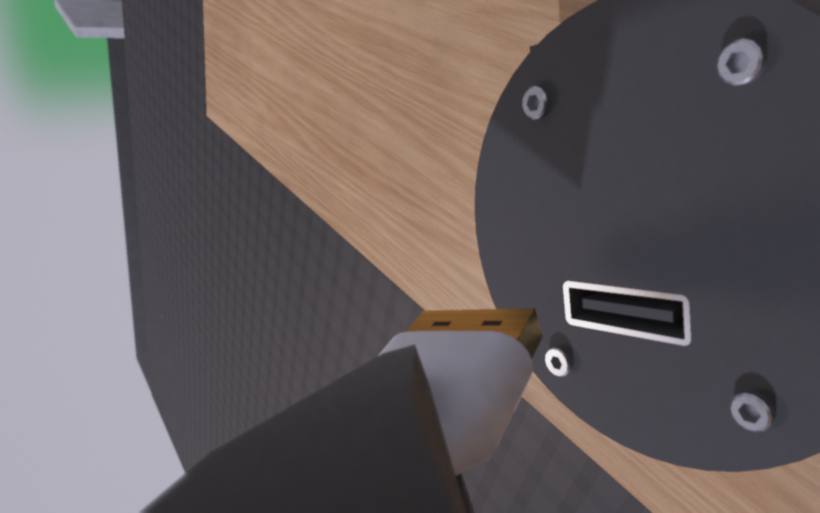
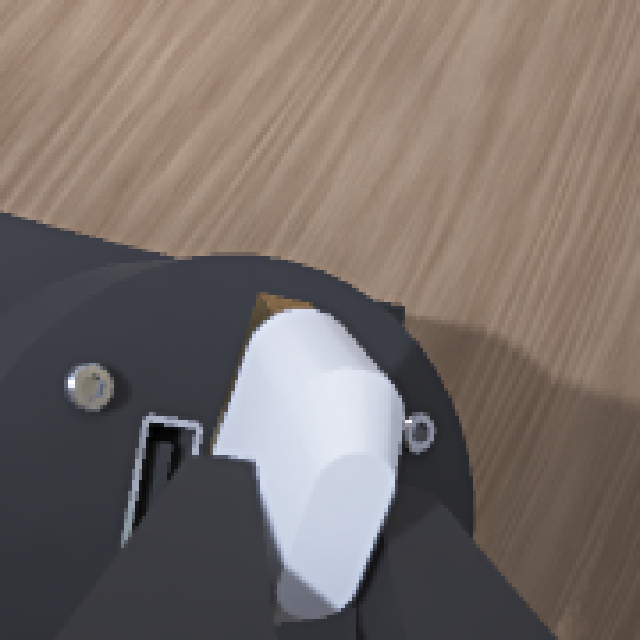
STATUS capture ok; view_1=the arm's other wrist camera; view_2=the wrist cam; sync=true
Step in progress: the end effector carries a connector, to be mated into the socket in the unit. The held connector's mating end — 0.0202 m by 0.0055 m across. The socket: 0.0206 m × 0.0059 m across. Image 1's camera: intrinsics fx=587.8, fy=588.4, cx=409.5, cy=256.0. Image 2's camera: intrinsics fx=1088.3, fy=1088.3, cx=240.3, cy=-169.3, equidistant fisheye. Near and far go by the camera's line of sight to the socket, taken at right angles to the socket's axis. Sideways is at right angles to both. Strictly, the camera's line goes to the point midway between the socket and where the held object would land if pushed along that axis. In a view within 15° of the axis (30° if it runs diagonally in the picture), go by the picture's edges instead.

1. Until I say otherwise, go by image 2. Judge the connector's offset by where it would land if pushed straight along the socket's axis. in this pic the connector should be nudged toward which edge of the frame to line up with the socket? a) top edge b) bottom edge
b
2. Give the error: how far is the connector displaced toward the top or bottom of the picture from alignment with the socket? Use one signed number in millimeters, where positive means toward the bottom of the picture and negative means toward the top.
-15 mm
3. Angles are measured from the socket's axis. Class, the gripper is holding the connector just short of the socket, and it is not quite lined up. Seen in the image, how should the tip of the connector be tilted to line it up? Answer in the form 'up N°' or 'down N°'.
down 23°
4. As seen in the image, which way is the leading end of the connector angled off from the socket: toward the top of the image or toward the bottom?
top
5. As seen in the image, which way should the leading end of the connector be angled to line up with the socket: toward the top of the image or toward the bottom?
bottom
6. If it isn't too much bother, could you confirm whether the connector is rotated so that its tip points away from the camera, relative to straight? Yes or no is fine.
Yes
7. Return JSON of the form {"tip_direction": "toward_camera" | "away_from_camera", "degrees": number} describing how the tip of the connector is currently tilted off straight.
{"tip_direction": "away_from_camera", "degrees": 15}
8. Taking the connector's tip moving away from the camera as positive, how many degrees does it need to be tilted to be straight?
-15°
